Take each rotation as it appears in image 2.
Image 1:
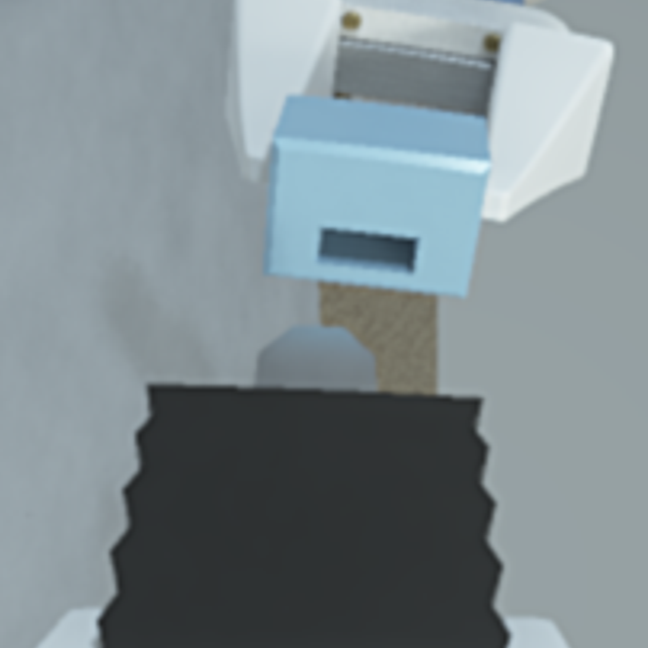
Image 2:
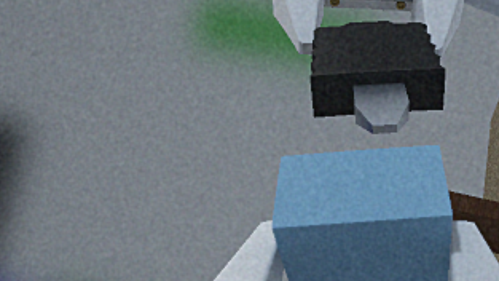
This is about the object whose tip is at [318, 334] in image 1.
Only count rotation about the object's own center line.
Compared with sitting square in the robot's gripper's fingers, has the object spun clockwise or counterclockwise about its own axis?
Counterclockwise

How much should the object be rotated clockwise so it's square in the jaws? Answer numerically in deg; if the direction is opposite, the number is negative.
5

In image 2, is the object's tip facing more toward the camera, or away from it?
Toward
